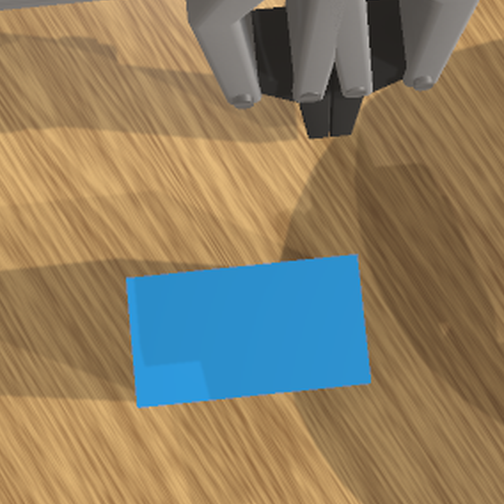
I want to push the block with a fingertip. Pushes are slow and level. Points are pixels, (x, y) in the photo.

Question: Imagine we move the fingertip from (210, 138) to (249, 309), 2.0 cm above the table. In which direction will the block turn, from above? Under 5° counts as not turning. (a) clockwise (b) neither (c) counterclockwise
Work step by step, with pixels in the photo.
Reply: In the photo, it goes mostly down.
The center of mass is at (254, 334).
The push's line passes through the center of mass.
Pushing down, through the center of mass, slides it with almost no turn.
Answer: b
